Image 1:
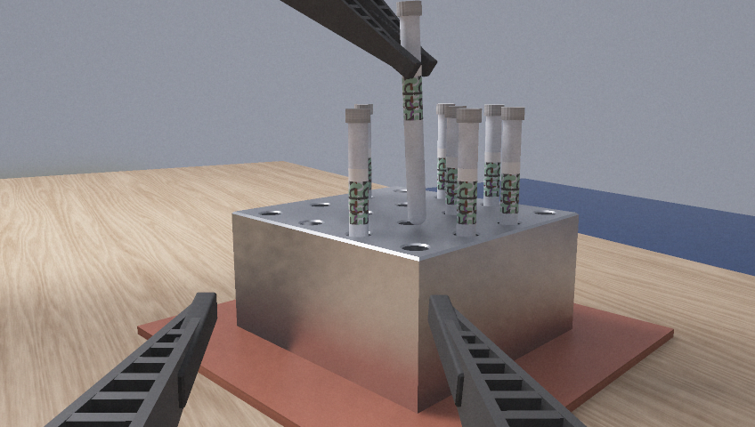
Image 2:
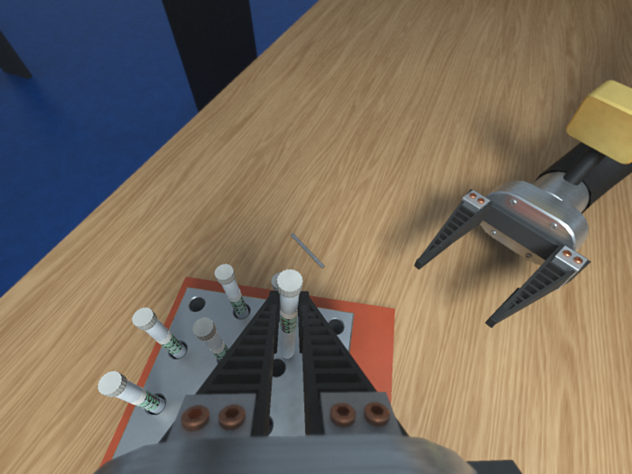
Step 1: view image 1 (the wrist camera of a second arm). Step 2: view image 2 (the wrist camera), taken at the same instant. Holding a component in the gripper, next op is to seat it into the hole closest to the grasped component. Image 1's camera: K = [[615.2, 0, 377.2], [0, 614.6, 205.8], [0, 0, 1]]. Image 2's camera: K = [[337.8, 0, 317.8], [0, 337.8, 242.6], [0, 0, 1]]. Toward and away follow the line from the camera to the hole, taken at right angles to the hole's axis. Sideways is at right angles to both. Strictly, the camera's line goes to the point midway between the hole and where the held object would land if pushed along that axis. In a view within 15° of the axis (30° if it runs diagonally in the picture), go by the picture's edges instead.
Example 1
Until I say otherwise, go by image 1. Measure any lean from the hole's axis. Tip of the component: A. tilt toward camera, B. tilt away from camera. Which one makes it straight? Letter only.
A
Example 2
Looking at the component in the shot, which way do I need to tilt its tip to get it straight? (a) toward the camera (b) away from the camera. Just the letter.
a
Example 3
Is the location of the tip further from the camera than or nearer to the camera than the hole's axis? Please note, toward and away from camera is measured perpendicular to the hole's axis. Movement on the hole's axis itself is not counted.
nearer
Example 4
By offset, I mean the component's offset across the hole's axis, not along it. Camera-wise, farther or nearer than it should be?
Nearer
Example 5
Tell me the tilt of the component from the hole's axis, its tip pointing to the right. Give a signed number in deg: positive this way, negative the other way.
3
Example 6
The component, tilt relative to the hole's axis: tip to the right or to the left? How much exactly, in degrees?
3° right
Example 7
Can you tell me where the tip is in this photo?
(417, 224)
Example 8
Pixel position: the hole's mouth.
(409, 222)
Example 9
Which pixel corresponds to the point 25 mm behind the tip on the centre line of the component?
(415, 170)
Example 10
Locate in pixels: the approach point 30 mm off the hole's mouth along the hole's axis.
(410, 158)
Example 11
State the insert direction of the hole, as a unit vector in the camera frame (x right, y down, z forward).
[0.00, 0.98, 0.18]
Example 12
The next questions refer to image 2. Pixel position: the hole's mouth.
(276, 367)
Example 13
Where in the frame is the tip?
(287, 353)
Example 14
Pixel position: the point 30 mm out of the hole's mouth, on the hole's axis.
(271, 352)
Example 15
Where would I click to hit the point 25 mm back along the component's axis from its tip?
(287, 340)
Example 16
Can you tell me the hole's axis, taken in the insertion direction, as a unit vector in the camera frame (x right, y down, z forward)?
[0.00, 0.58, 0.82]
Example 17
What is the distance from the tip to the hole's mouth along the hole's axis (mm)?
1.1
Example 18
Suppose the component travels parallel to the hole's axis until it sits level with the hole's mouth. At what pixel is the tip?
(287, 354)
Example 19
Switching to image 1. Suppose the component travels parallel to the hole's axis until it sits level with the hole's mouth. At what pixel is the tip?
(417, 227)
